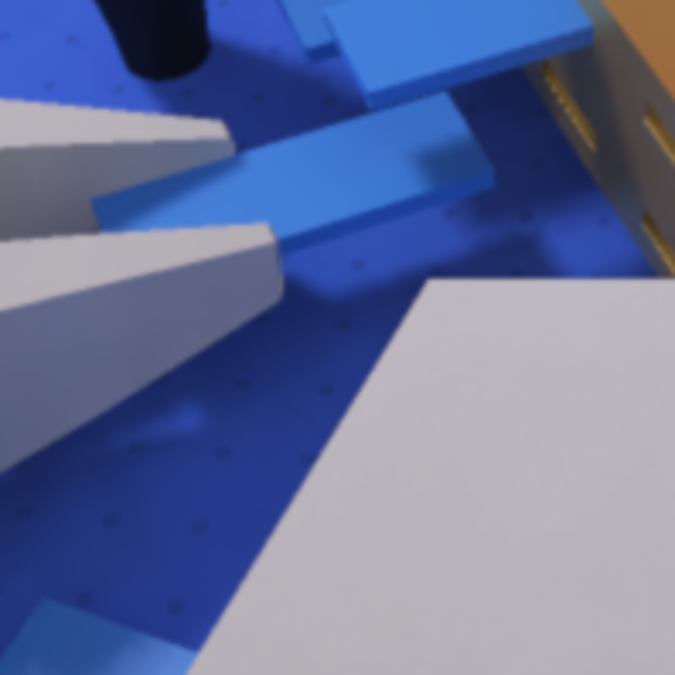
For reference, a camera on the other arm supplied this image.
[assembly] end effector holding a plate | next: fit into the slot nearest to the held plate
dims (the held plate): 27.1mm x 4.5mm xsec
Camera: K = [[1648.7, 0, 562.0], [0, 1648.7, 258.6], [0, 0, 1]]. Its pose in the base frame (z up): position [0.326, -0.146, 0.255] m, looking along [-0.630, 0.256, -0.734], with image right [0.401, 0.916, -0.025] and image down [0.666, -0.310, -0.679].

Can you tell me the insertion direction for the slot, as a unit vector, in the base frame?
[0.00, 1.00, 0.00]

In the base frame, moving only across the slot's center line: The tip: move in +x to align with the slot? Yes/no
No

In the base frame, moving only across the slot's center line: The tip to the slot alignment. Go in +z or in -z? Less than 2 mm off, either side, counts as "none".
none

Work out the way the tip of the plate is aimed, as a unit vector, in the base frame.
[0.00, 1.00, 0.00]

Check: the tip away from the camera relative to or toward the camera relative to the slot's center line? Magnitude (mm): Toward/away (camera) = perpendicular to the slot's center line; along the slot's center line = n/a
Unclear from this view: probably between 7.0 mm toward and 4.0 mm away. A closer look or another angle would help.

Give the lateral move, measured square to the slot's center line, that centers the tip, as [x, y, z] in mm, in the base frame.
[-3.1, 0.0, -1.2]

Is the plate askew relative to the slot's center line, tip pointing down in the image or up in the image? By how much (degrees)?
0.0°

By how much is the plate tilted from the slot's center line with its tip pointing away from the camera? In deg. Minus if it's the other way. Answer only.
0.0
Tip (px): (470, 137)
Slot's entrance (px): (567, 101)
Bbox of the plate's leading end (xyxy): [446, 91, 496, 186]
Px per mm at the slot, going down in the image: 4.8

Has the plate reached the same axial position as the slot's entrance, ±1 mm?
No
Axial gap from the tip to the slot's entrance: 22.6 mm
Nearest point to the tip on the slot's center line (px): (465, 132)
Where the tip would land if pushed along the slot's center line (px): (572, 106)
